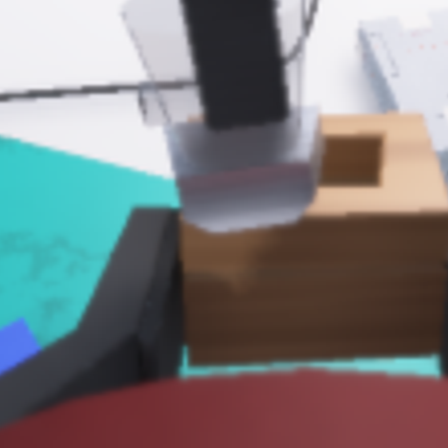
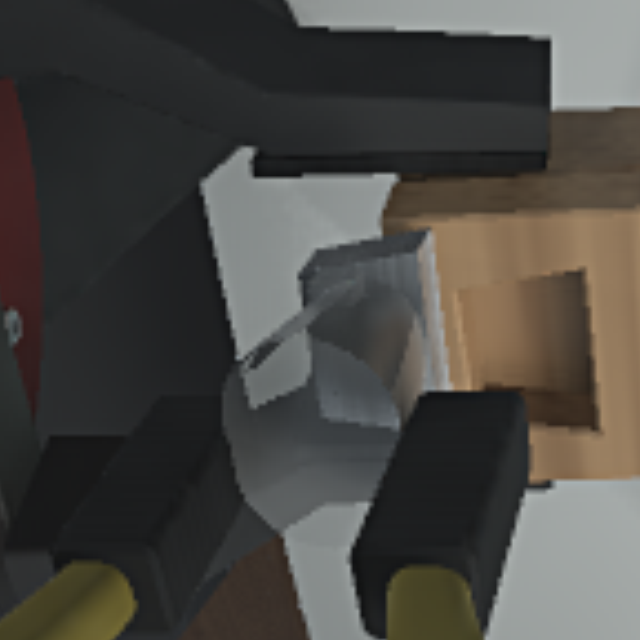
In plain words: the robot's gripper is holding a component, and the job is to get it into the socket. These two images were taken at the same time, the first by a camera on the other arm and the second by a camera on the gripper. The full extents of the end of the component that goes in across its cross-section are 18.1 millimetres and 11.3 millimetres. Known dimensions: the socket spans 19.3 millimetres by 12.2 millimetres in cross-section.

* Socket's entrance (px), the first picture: (313, 160)
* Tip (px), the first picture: (254, 208)
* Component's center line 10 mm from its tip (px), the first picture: (240, 137)
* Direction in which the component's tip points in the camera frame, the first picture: [0.07, 0.84, 0.54]
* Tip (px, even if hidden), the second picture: (393, 302)
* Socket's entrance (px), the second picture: (527, 357)
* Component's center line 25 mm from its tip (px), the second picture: (321, 433)
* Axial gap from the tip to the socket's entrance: 0.9 mm
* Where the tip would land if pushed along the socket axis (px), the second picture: (395, 296)
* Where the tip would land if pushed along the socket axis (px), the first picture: (254, 215)
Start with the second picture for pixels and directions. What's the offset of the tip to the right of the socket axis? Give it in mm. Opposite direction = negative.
-14.0
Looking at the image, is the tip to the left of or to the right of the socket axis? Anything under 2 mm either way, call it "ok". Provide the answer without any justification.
Left
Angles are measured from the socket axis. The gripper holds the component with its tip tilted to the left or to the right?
The tip is tilted to the right.
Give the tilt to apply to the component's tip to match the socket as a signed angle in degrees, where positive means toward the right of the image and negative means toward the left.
-5°
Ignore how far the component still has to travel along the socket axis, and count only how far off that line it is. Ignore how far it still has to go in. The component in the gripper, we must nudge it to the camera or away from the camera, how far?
Away from the camera, 3.3 mm.
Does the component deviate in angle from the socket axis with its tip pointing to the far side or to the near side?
Far side
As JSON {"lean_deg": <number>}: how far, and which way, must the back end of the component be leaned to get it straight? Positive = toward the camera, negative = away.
{"lean_deg": -7}
